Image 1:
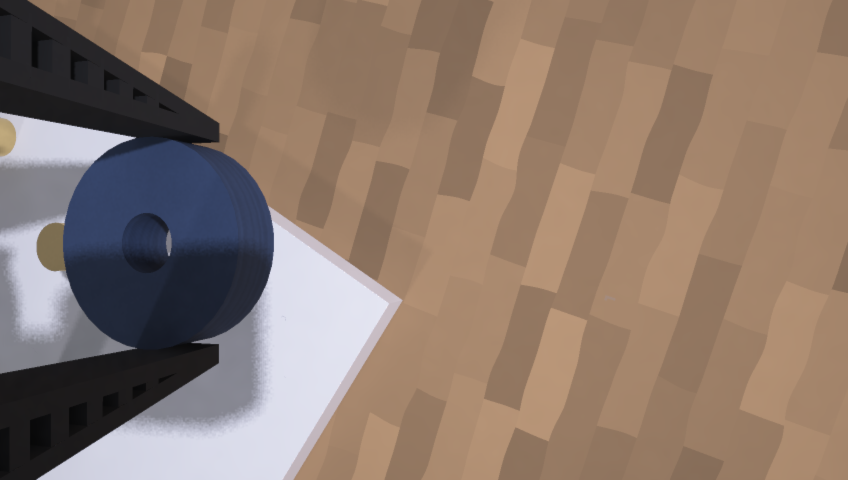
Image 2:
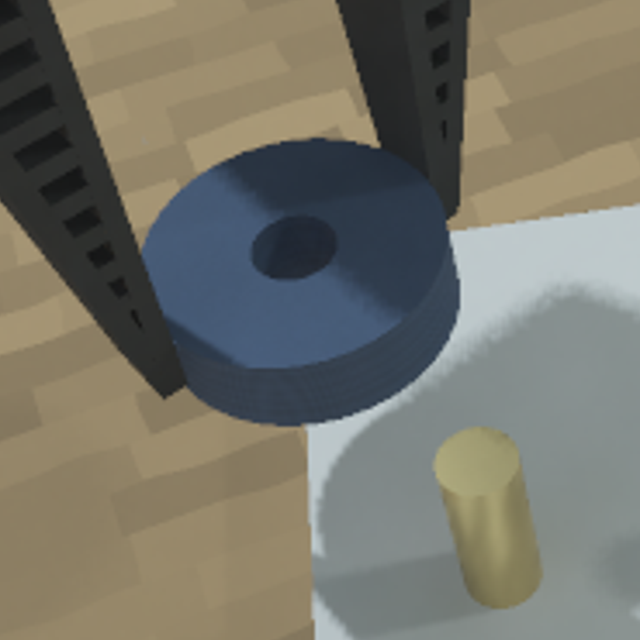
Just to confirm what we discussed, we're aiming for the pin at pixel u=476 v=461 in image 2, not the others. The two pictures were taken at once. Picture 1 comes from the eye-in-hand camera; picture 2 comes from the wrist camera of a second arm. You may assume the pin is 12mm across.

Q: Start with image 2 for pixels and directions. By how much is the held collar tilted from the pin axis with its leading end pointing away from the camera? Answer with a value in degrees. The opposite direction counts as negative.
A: 0

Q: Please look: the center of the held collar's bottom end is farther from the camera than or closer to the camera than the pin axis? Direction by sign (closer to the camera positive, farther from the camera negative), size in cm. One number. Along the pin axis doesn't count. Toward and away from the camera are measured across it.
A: -3.55

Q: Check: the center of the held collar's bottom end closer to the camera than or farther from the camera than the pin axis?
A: farther
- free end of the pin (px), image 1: [55, 246]
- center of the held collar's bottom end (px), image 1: [189, 243]
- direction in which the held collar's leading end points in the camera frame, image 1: [0.31, 0.01, 0.95]
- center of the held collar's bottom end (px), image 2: [313, 308]
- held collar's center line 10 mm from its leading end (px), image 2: [299, 265]
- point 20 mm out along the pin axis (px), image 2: [456, 374]
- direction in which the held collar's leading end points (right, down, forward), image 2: [0.02, 0.63, 0.77]
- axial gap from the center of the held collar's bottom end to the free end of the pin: 0.02 cm
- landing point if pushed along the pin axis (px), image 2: [313, 309]
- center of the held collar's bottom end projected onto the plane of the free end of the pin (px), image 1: [189, 243]
